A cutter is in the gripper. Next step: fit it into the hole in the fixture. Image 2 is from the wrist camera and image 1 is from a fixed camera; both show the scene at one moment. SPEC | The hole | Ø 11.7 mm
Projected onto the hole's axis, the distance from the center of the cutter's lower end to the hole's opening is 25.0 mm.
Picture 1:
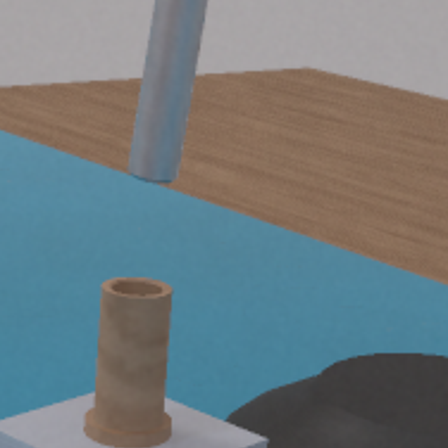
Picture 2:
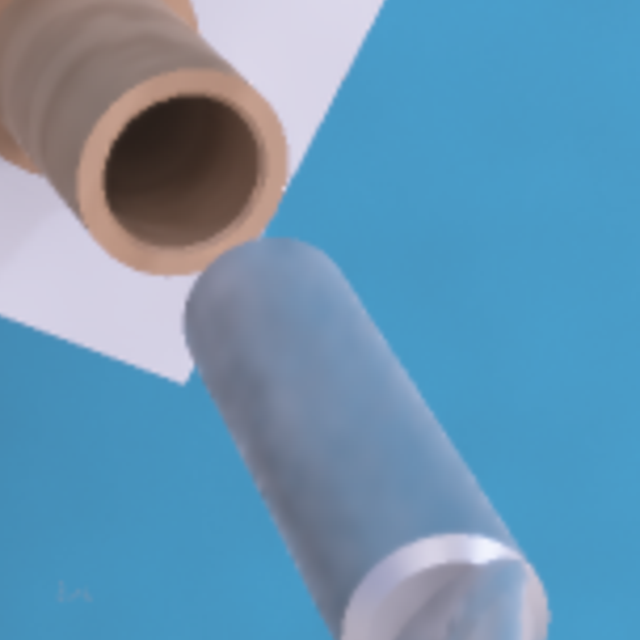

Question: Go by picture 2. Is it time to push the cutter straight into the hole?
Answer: No. Tilt the cutter's back end 6 deg right, pivoting on its leading end. Move the cutter 1.0 mm right and 2.0 mm up in the image. Then slide it straight in.
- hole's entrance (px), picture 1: (137, 287)
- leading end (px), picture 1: (152, 177)
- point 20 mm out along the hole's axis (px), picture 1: (142, 200)
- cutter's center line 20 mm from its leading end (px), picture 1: (166, 90)
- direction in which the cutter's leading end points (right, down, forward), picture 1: [-0.16, 0.96, 0.23]
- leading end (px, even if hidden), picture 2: (263, 311)
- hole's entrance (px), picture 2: (183, 174)
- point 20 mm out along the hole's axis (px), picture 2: (260, 259)
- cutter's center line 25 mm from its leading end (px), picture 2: (339, 443)
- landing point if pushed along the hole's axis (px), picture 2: (166, 200)
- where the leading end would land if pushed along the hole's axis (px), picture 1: (144, 285)
